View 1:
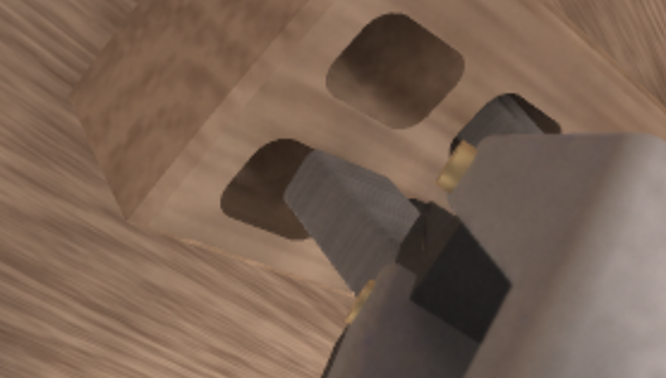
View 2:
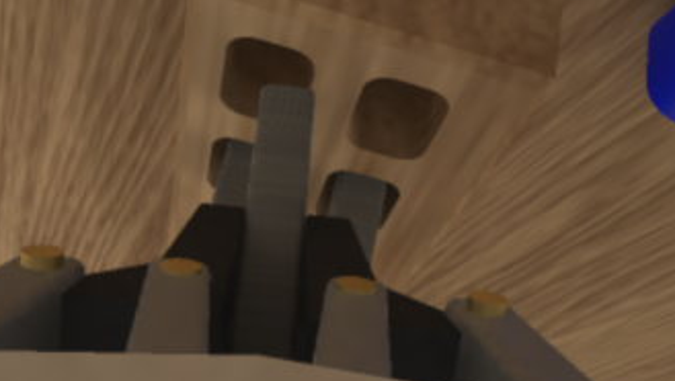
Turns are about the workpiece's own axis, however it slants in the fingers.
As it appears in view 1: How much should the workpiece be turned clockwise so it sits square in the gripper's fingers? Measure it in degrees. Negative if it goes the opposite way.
0.0
